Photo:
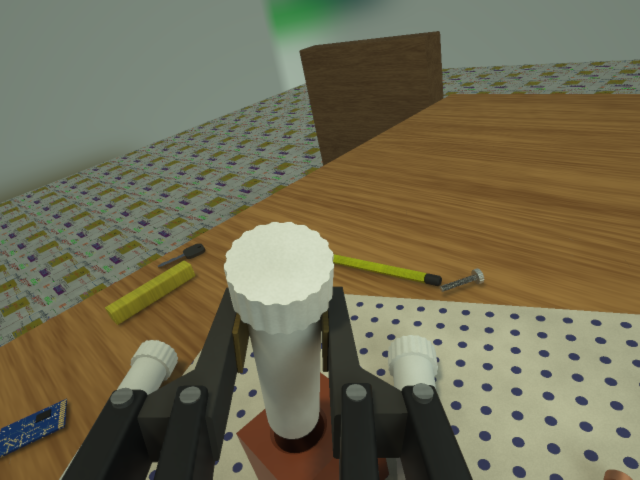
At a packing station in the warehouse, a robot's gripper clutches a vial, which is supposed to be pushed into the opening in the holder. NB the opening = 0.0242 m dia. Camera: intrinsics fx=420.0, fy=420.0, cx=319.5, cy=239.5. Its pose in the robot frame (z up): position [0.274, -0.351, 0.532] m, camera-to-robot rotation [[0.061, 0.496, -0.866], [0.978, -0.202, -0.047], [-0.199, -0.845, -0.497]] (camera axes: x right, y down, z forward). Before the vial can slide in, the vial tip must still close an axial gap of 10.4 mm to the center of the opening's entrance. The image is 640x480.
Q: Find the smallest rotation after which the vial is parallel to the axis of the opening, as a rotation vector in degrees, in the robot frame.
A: [11, -17, 0]
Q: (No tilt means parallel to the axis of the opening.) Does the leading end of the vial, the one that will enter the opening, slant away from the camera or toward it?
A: away
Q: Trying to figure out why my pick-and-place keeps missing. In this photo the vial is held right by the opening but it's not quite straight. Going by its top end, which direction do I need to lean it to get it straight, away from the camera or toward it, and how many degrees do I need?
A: Away from the camera, 19°
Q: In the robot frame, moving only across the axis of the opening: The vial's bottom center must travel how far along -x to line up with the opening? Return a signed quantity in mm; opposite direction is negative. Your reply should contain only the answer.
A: 0.0
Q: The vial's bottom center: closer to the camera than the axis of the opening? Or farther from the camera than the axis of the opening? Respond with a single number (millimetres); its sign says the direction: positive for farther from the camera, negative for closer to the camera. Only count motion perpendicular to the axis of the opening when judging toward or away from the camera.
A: 0.0
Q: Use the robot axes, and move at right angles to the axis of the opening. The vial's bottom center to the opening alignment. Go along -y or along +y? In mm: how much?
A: 0.0 mm
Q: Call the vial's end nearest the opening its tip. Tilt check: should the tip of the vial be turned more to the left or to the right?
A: right
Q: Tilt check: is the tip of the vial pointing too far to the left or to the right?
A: left
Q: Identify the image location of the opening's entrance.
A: (298, 426)
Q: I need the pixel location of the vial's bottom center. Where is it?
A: (293, 412)
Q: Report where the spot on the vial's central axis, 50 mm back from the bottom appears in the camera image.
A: (288, 359)
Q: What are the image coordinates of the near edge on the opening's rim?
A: (306, 448)
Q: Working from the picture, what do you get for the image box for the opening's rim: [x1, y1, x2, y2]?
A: [273, 404, 323, 451]
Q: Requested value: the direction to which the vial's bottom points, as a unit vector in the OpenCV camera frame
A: [-0.01, 0.69, 0.73]
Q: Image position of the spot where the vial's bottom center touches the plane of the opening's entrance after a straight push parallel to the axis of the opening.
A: (298, 426)
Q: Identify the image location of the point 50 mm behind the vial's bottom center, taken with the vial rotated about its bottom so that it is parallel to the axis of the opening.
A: (264, 331)
